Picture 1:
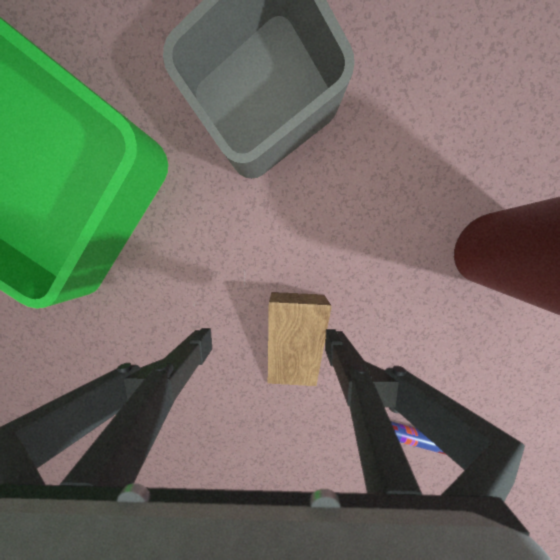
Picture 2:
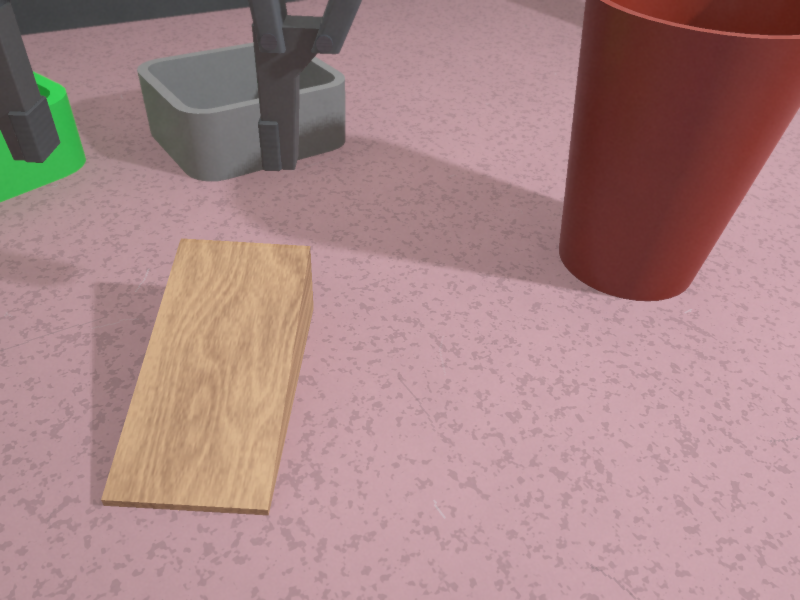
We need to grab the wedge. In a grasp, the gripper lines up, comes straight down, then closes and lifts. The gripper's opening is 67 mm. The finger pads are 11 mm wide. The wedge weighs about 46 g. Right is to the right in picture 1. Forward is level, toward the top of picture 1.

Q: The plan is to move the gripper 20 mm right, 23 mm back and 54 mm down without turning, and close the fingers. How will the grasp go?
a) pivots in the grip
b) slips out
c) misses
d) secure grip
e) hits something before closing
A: d

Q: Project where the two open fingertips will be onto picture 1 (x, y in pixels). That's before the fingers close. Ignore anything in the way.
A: (258, 333) and (335, 334)

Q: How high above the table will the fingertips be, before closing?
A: 15 mm

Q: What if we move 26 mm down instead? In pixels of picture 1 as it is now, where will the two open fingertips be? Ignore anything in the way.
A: (224, 321) and (318, 321)

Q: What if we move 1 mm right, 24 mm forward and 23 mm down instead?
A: (222, 290) and (321, 290)
